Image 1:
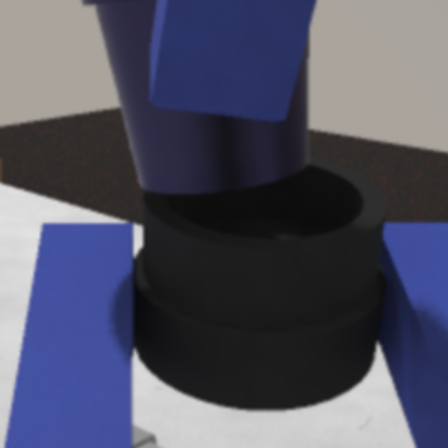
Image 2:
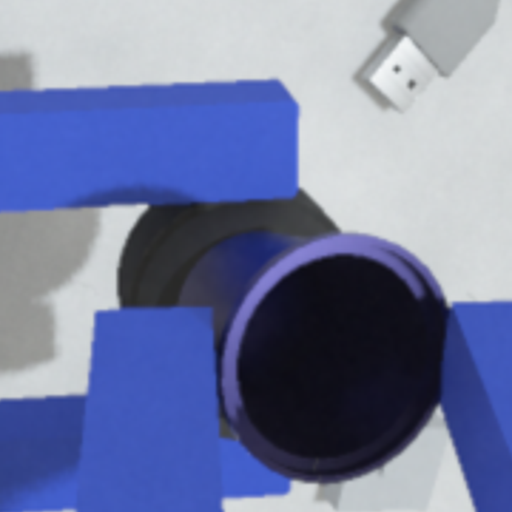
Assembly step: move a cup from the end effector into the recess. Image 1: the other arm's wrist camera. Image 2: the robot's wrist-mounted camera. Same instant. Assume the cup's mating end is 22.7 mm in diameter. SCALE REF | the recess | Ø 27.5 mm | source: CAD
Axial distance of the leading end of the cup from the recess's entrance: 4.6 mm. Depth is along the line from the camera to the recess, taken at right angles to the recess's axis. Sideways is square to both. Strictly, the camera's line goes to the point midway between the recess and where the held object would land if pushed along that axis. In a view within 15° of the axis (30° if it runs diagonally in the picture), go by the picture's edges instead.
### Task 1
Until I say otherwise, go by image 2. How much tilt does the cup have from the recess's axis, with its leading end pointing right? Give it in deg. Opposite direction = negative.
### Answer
-13

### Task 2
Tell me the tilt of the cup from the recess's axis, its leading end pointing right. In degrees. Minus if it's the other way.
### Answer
-13

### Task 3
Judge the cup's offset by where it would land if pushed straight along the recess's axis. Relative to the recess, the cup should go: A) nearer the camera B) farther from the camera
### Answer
B

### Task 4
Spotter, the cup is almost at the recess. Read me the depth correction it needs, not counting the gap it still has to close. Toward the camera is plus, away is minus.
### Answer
-6.4 mm

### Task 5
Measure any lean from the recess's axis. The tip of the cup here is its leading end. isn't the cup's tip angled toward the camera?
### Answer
no

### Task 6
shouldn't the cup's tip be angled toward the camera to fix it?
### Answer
yes
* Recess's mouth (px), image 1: (263, 194)
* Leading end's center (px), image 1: (223, 170)
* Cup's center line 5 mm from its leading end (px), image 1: (218, 134)
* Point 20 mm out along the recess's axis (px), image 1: (274, 51)
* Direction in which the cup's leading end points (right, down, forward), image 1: [0.15, 0.93, 0.32]
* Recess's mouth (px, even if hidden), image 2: (263, 338)
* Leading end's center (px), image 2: (254, 314)
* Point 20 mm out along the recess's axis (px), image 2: (299, 402)
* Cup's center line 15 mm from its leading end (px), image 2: (301, 340)
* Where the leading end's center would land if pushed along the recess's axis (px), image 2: (246, 301)
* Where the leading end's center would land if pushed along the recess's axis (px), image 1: (221, 201)
